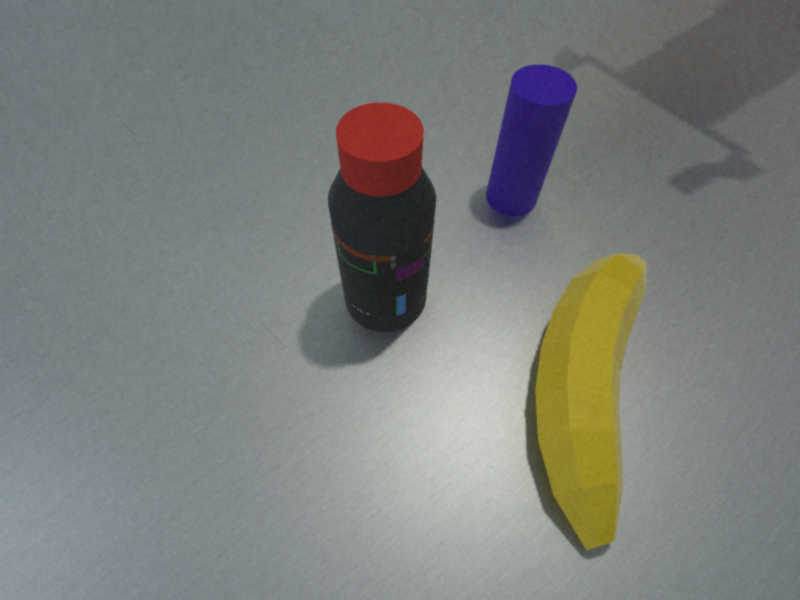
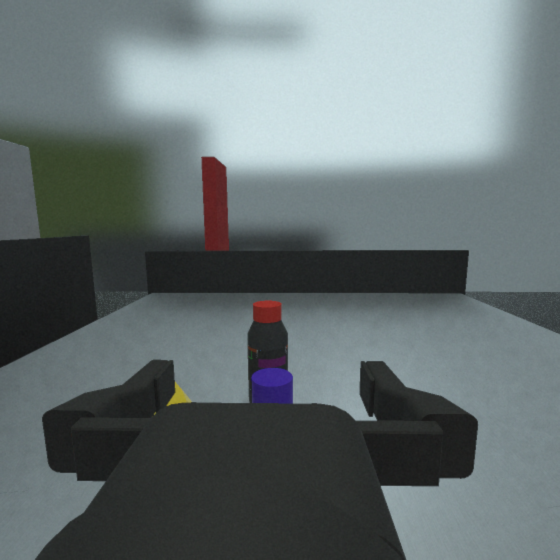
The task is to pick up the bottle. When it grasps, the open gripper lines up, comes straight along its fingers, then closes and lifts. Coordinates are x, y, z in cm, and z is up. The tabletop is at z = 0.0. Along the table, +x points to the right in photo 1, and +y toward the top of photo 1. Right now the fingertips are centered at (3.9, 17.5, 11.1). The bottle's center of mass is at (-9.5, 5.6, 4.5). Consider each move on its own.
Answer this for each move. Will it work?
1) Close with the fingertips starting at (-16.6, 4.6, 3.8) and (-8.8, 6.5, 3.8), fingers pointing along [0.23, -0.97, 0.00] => No
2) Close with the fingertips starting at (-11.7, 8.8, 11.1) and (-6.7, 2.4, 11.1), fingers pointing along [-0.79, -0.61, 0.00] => No
